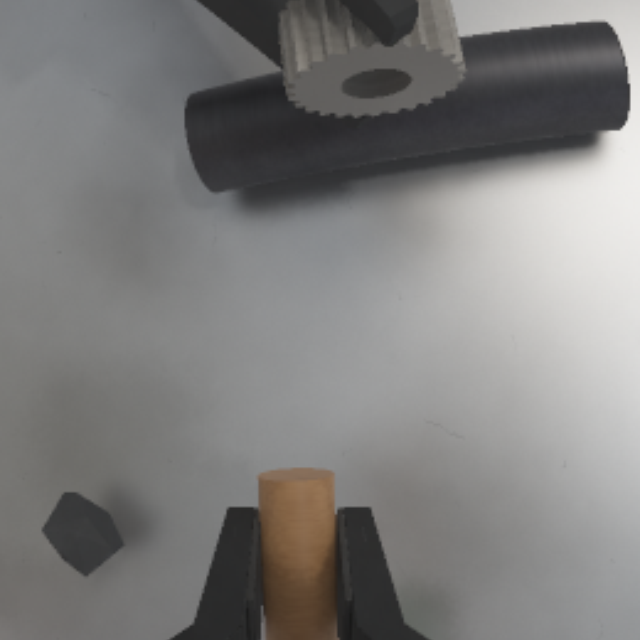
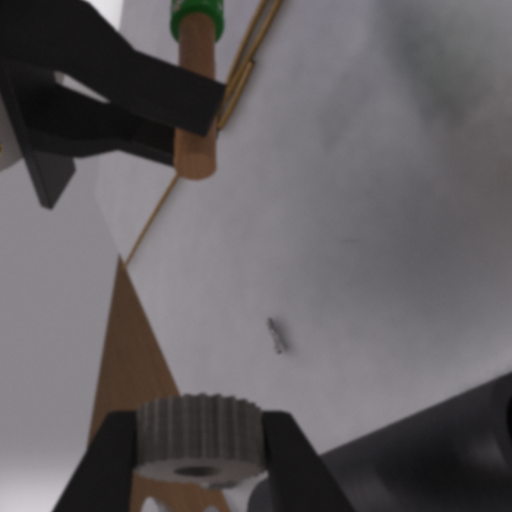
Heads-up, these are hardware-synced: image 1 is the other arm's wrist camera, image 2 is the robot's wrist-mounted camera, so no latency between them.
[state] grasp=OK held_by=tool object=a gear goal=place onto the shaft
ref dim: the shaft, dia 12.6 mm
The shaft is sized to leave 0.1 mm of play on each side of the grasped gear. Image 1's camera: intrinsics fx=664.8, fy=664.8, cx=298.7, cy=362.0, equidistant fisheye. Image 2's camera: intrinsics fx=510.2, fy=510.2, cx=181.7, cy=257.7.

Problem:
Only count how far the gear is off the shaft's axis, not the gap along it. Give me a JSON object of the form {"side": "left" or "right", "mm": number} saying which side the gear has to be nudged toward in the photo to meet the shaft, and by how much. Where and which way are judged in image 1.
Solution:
{"side": "left", "mm": 16}

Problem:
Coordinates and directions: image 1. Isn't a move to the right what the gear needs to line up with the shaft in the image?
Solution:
No

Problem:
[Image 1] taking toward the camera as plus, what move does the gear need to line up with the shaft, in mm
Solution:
+4 mm

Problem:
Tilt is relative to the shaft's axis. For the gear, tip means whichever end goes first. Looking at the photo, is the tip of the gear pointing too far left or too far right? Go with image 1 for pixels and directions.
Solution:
It's pointing too far right.

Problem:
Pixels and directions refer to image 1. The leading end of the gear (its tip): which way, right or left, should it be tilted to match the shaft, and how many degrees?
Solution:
Left, 4.6°

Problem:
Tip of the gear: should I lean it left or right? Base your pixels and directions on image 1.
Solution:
Left.
